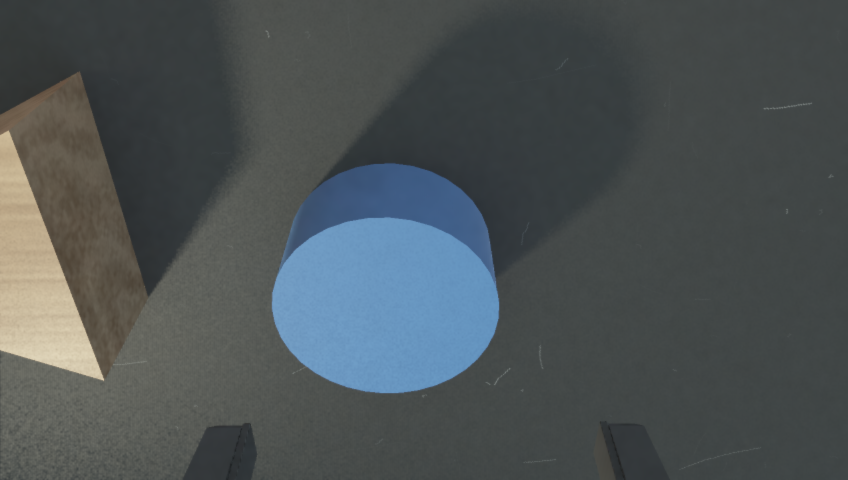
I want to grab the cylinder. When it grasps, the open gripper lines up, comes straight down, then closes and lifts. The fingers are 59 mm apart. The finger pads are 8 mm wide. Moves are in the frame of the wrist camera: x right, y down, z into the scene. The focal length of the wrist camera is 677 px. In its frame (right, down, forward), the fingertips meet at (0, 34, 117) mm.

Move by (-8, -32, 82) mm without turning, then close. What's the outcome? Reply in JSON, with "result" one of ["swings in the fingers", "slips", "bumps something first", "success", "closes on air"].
{"result": "bumps something first"}
